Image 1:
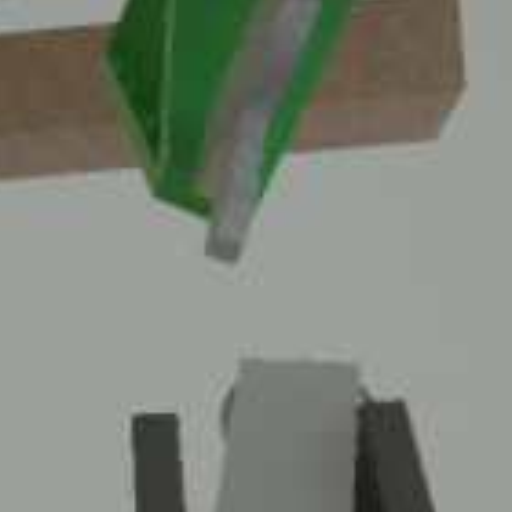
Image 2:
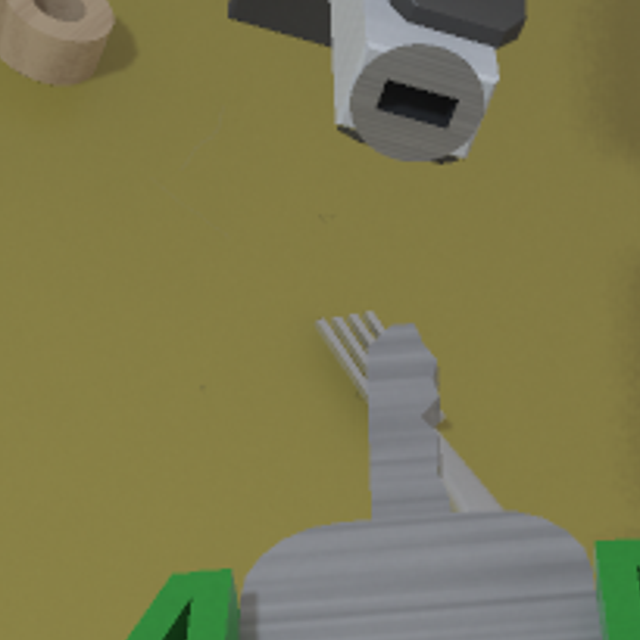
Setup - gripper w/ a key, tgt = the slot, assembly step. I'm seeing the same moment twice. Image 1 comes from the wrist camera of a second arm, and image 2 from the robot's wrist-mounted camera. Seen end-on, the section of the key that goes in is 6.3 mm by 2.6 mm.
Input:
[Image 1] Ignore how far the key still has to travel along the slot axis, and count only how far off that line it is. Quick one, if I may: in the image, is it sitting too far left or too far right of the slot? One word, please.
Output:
left

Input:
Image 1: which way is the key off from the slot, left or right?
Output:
left

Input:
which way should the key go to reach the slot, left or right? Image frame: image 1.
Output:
right

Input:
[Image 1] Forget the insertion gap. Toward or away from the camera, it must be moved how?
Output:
Toward the camera

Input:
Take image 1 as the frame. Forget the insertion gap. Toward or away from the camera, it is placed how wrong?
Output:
Too far away from the camera
